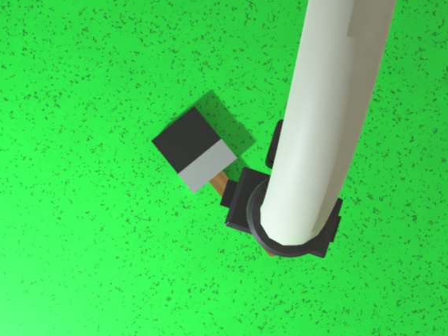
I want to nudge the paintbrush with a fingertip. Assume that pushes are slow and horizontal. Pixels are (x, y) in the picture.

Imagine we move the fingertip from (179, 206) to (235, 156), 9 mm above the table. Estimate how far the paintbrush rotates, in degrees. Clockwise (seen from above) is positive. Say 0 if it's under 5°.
-22
